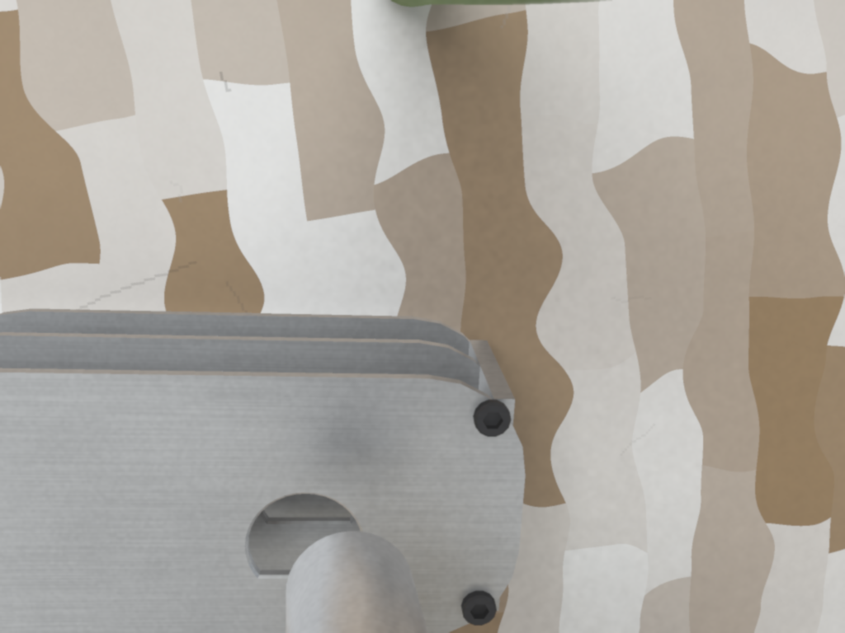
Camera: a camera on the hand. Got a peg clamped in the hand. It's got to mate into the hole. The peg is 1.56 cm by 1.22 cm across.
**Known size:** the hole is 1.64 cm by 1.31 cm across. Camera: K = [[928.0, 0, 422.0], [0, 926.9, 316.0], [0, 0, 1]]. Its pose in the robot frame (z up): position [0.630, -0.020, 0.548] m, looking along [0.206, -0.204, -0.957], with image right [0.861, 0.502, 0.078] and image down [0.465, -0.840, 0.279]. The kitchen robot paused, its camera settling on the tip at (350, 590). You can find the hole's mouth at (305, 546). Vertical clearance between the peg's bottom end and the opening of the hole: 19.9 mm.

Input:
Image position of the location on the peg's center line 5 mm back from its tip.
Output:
(353, 611)
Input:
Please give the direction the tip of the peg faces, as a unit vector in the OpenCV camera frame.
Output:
[-0.14, -0.20, 0.97]
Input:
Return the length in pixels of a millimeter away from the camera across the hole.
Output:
6.2
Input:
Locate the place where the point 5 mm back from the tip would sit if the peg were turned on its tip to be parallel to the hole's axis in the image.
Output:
(350, 614)
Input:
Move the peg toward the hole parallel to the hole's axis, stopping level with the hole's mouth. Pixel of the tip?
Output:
(349, 512)
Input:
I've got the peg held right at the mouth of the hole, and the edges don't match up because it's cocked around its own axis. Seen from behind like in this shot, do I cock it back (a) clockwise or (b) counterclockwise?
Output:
a
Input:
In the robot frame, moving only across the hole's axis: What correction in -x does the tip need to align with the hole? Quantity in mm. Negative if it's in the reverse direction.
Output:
+3.0
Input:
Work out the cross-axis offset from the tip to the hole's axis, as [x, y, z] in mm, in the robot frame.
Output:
[-3.0, -7.7, 0.0]
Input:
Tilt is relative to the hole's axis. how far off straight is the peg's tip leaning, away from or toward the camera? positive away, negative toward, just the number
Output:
+4.7°
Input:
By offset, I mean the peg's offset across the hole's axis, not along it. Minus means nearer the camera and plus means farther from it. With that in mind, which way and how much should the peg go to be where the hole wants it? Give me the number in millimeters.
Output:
+5.6 mm
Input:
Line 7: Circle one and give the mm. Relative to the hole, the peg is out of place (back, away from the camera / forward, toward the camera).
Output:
Forward, toward the camera, 5.6 mm
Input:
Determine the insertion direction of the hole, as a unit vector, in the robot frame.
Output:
[0.00, 0.00, -1.00]
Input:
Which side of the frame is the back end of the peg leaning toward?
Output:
Right
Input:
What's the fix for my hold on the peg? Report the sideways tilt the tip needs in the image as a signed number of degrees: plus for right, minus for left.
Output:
3.5°
